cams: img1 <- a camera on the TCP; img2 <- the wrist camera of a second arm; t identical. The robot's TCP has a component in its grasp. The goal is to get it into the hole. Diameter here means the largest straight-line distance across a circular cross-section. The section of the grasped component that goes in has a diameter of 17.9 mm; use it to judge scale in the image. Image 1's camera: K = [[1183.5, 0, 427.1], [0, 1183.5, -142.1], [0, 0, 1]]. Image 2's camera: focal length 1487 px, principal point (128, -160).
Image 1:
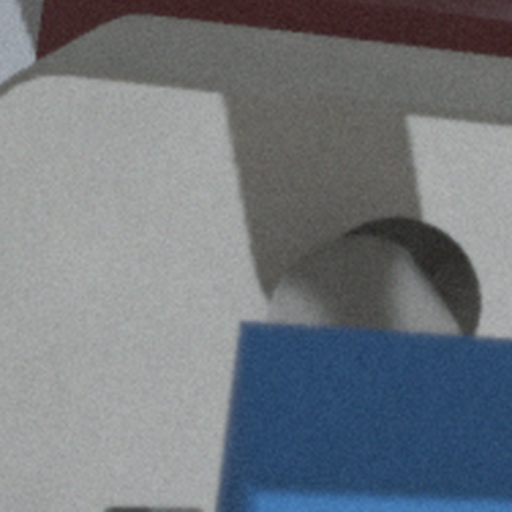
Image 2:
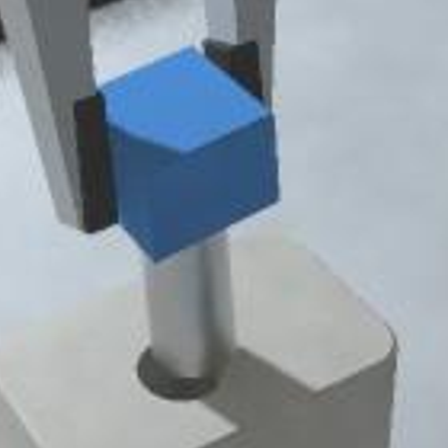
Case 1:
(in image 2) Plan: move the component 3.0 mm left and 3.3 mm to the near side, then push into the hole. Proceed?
No. Tilt the component's tail end 5° right and 4° to the far side, pivoting on its tip. Then make that move, and push it straight in.
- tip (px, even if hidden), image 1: (352, 317)
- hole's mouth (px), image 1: (394, 304)
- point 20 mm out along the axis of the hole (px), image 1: (405, 384)
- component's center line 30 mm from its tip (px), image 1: (396, 456)
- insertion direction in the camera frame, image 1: [-0.07, 0.03, 1.00]
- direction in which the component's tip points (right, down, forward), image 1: [-0.18, 0.02, 0.98]
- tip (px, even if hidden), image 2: (194, 351)
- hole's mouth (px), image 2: (180, 368)
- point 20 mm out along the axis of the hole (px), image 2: (180, 292)
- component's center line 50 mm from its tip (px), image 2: (175, 163)
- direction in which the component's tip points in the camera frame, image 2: [0.09, 0.88, 0.46]
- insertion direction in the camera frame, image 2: [0.01, 0.91, 0.41]
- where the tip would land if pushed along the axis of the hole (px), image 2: (194, 357)
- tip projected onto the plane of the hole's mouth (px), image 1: (352, 311)
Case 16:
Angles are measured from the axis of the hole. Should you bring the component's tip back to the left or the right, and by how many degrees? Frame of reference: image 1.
The right, 6°
